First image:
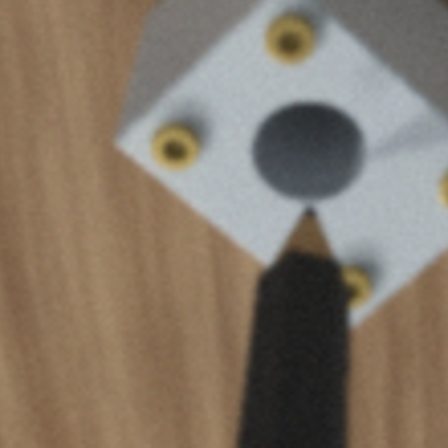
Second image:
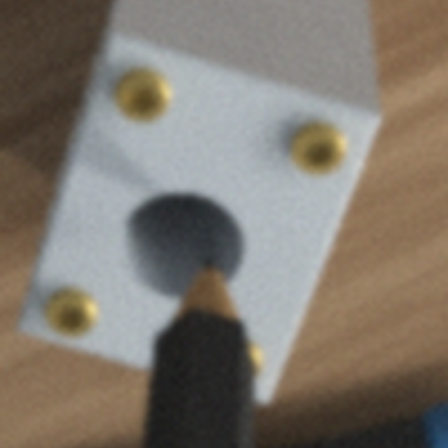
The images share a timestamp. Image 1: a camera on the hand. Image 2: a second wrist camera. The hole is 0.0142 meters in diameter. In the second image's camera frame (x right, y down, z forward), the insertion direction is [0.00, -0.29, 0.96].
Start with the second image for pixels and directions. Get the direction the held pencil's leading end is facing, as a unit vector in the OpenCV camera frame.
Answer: [0.00, -0.32, 0.95]

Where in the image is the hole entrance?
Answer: (182, 246)

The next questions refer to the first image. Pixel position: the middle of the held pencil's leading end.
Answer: (310, 208)

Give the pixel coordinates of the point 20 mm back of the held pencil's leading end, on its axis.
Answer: (303, 301)

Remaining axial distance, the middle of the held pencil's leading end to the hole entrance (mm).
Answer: 7 mm

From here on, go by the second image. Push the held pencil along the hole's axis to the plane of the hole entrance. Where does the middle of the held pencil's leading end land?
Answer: (213, 232)

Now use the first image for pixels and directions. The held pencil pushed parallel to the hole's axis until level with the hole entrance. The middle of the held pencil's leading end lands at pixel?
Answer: (310, 181)

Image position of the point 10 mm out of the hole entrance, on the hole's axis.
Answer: (308, 193)

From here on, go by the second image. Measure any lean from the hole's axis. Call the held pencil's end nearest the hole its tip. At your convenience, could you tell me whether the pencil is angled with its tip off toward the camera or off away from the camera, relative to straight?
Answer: Toward

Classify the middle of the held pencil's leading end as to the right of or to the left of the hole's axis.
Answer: Right

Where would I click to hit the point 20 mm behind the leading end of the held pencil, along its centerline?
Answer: (203, 363)

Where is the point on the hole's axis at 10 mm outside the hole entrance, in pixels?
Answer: (176, 290)

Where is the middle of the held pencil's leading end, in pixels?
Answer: (211, 261)

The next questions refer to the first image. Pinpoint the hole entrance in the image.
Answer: (309, 152)

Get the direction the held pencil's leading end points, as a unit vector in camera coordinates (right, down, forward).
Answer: [0.02, -0.32, 0.95]

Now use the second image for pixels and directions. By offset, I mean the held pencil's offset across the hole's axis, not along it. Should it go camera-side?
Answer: No.

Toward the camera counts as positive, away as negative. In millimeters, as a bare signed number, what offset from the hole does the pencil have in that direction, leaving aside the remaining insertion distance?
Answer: 2

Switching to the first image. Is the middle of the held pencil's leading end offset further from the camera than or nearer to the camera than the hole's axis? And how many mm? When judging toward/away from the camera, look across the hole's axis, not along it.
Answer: 4 mm further

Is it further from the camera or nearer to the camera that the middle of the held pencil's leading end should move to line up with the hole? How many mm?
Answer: 4 mm nearer
